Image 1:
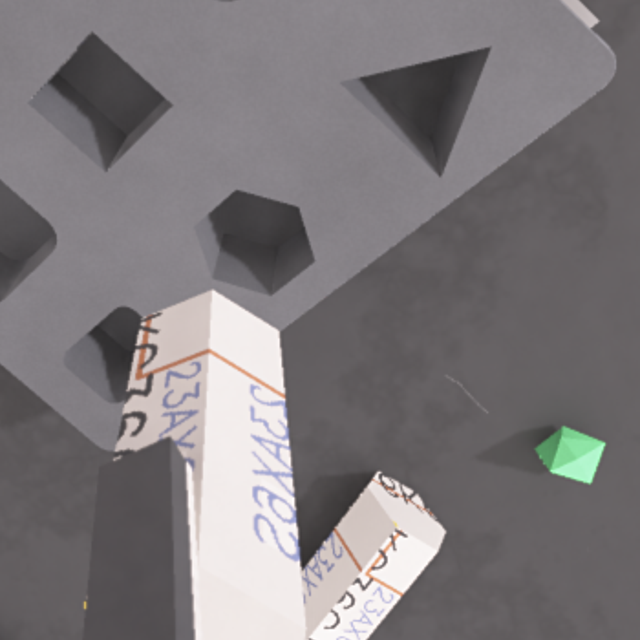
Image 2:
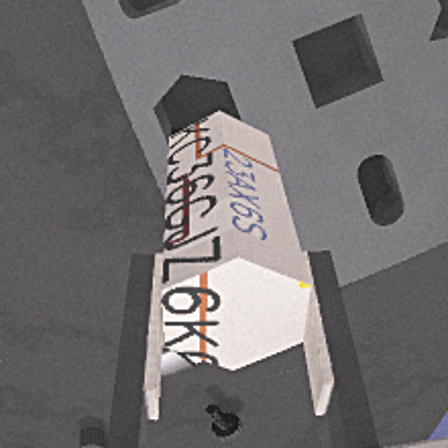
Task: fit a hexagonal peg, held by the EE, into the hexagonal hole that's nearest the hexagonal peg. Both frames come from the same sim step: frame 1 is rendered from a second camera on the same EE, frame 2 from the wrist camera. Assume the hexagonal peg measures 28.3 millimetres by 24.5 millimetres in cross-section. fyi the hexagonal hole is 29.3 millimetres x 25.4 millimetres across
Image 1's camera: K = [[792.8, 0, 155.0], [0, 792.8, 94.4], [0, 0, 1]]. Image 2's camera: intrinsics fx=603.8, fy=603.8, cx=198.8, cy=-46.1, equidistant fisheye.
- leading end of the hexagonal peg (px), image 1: x=207, y=358
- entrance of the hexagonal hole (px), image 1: x=254, y=243
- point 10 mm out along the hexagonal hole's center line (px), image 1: x=249, y=267
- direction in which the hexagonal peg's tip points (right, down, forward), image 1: [0.10, -0.29, 0.95]
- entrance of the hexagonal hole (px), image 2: x=197, y=115
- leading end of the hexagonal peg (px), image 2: x=218, y=161
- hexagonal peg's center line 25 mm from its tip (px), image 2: x=224, y=217
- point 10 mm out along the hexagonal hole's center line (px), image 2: x=198, y=124
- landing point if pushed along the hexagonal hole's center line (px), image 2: x=213, y=109
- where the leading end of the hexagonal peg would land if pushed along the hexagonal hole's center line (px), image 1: x=236, y=229

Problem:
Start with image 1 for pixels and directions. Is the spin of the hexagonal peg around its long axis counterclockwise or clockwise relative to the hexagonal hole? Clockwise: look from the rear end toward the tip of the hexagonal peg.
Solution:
clockwise

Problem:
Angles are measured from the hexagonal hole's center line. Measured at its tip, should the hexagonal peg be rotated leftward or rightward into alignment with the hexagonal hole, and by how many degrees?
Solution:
Rightward, 6°

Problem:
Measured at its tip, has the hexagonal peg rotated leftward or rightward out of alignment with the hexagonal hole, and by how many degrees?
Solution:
Leftward, 6°

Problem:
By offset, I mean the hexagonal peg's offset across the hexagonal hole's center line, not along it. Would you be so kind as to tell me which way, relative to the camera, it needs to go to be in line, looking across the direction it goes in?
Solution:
Away from the camera

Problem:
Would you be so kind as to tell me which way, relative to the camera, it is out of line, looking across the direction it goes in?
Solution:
Toward the camera

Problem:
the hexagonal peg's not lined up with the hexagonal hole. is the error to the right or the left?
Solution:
to the left

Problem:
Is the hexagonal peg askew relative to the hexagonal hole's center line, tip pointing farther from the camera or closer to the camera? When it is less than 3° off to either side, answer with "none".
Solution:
farther

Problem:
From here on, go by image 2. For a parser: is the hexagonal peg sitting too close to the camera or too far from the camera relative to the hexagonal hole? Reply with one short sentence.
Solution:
It is too close to the camera.

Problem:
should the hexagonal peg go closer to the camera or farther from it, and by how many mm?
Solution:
farther from the camera, 2 mm

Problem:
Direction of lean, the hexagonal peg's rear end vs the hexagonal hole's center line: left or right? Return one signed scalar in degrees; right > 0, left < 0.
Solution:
0
